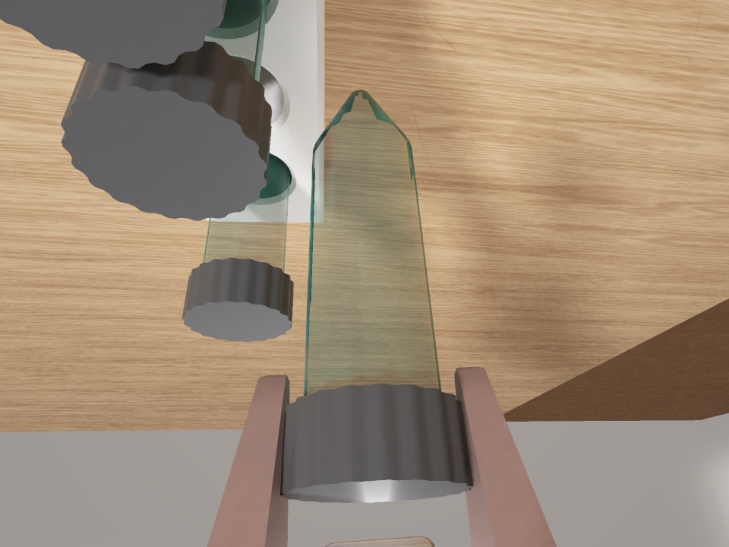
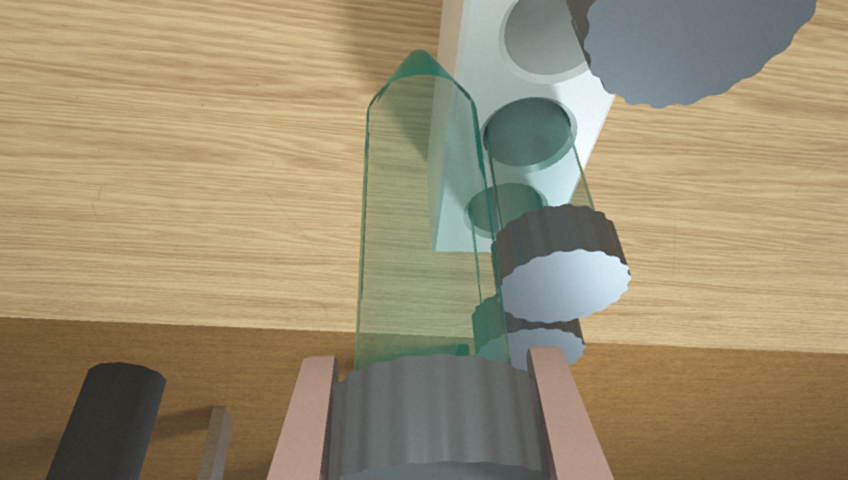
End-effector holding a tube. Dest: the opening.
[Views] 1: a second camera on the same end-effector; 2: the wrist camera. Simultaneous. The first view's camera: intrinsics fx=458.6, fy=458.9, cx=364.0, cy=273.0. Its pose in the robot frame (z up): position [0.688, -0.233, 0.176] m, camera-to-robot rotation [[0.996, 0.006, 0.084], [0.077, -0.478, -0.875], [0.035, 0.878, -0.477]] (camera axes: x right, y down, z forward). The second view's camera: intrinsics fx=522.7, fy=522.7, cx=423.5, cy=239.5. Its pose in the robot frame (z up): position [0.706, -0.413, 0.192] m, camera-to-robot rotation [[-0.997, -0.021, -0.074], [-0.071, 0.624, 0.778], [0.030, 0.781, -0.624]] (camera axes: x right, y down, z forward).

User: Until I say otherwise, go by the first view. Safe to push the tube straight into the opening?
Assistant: Not yet. Swing the tube's back end 3° to the far side, pivoting on its tip. Move the tube 38 mm left and 10 mm to the far side. Then guide it straight in.

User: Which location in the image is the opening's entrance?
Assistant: (237, 100)

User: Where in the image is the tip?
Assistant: (360, 99)

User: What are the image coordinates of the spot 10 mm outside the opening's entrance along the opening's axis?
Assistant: (234, 123)

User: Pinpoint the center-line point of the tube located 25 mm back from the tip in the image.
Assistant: (362, 158)

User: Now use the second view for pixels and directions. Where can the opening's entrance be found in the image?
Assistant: (557, 33)

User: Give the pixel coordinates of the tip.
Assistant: (419, 60)

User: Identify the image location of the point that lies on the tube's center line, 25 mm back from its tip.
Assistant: (421, 121)

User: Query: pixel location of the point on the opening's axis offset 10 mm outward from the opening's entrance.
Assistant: (564, 53)

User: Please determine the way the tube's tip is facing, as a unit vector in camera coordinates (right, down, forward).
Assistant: [-0.03, -0.81, 0.58]

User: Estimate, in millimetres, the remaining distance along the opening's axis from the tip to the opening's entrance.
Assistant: 5 mm

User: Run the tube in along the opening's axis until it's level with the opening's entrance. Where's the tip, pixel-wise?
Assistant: (418, 49)

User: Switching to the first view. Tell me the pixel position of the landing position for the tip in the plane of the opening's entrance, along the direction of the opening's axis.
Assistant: (359, 87)
